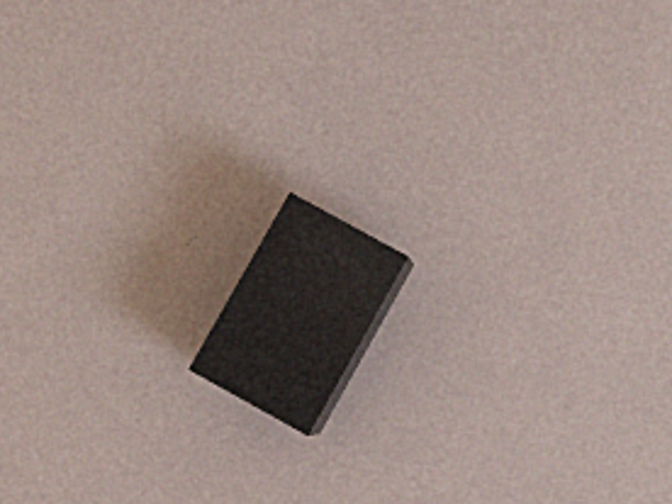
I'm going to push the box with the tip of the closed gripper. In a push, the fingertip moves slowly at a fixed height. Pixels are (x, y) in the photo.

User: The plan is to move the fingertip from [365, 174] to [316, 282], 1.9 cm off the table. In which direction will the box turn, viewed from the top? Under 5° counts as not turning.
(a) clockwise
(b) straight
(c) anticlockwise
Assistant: b
